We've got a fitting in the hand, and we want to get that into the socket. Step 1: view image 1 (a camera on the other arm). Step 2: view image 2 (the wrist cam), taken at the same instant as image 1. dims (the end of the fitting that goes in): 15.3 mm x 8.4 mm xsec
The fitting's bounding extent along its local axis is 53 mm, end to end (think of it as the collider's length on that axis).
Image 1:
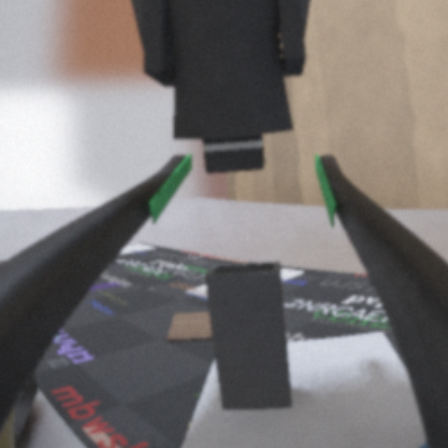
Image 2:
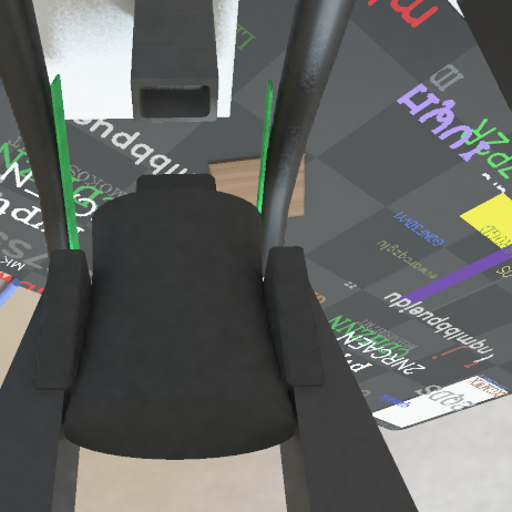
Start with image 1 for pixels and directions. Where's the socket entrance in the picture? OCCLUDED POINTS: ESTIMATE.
(244, 268)
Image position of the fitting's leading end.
(235, 169)
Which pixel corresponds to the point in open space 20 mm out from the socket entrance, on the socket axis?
(237, 193)
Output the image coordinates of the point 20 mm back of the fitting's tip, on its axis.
(229, 92)
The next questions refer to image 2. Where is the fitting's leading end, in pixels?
(176, 190)
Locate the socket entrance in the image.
(174, 102)
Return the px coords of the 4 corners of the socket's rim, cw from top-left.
(138, 86), (211, 85), (209, 117), (140, 118)
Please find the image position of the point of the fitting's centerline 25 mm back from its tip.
(177, 280)
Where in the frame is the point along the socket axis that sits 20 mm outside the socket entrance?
(175, 167)
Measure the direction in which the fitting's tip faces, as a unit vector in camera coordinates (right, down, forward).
[0.00, -0.67, 0.74]
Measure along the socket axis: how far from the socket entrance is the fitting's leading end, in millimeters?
26.2 mm
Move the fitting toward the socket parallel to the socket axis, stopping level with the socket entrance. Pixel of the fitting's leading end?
(174, 102)
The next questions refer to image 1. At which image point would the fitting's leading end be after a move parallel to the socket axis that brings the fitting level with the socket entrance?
(244, 268)
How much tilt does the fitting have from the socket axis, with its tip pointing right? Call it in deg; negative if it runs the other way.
1
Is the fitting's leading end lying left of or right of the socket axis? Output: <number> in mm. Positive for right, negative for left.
0.1
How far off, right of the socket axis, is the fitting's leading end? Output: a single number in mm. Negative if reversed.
0.1
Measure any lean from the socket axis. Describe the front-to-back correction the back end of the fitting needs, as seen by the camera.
Leaning away from the camera
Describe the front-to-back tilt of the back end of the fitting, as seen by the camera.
Leaning toward the camera
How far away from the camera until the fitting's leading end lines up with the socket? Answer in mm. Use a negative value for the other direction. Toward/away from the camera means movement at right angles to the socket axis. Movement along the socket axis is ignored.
-0.2
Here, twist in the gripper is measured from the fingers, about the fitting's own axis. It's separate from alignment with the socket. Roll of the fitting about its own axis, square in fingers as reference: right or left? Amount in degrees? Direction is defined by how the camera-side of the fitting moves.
0 deg
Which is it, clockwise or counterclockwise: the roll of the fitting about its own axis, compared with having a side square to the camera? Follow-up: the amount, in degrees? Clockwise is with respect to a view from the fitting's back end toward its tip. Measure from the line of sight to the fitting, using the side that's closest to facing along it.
7 deg clockwise
